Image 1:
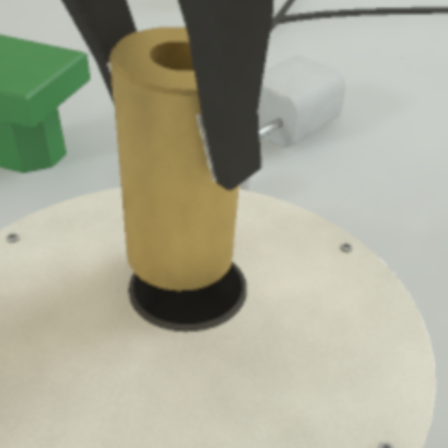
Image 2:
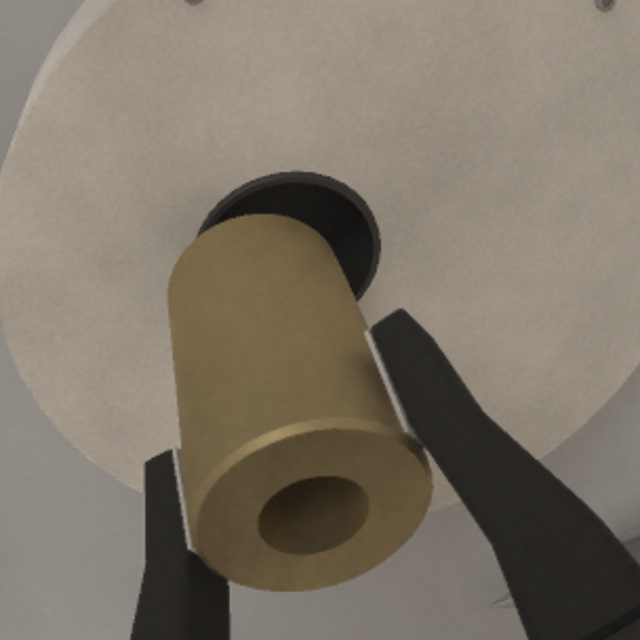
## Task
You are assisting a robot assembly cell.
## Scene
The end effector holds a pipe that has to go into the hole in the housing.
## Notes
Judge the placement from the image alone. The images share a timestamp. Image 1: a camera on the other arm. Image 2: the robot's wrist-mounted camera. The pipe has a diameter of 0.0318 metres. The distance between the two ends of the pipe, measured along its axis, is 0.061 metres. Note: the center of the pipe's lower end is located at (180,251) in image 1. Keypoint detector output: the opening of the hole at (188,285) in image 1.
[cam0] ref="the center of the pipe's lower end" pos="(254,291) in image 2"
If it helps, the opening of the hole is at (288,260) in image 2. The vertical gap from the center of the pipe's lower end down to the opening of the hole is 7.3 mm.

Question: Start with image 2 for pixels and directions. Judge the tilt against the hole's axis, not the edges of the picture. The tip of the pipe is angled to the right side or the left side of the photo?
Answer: It is angled to the left side.

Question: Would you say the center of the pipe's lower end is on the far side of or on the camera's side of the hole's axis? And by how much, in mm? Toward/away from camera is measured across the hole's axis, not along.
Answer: far side, 0.6 mm

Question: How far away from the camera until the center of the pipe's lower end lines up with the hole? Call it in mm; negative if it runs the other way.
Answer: -0.6

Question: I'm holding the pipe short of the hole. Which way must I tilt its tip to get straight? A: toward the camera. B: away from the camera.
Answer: A

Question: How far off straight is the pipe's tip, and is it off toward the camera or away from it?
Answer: 2°, away from the camera
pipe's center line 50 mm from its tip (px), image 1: (181,99)
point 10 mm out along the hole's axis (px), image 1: (187,260)
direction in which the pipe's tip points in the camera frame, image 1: [-0.11, 0.66, 0.74]
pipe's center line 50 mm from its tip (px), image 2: (301,465)
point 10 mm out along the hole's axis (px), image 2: (295,287)
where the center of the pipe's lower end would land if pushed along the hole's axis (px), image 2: (251,271)
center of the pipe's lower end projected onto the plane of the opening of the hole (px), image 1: (181,269)

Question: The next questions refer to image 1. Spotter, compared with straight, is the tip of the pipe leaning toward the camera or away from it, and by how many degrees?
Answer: Away from the camera, 3°

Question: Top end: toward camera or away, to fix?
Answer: away
